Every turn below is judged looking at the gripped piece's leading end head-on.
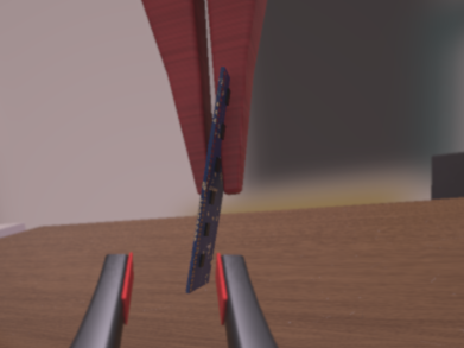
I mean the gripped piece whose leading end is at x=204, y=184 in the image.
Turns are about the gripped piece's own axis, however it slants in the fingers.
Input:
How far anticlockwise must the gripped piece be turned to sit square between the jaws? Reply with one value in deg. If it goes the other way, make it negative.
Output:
+14.0
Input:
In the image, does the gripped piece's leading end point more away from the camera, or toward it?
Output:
toward
